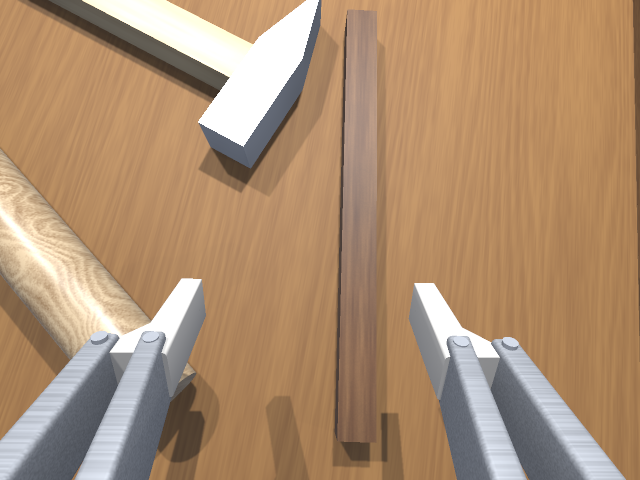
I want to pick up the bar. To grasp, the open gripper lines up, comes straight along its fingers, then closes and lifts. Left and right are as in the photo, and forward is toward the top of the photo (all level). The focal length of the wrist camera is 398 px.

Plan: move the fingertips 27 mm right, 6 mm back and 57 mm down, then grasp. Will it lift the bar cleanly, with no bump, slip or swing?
Yes.
